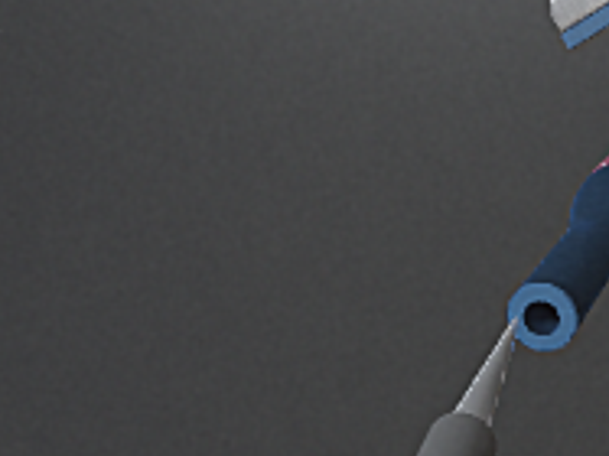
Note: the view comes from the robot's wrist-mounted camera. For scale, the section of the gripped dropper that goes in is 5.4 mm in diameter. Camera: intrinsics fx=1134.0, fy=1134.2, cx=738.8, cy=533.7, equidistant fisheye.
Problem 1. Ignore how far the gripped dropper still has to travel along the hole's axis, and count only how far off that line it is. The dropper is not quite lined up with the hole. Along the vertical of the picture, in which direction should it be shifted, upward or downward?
Downward
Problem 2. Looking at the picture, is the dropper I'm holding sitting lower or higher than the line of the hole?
higher
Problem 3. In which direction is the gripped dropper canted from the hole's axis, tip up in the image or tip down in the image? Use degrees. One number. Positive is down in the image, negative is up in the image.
-2
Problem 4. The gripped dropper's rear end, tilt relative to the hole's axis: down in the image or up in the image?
down
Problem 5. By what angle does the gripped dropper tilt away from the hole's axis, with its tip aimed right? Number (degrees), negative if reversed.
-5
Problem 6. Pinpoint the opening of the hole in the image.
(541,318)
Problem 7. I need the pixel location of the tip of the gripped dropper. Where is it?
(516,321)
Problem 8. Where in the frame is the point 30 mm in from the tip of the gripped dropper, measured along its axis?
(473,417)
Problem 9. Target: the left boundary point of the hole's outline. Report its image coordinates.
(523,318)
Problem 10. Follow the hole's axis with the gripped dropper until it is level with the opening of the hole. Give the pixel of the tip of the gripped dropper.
(537,294)
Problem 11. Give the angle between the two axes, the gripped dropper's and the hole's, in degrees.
6°
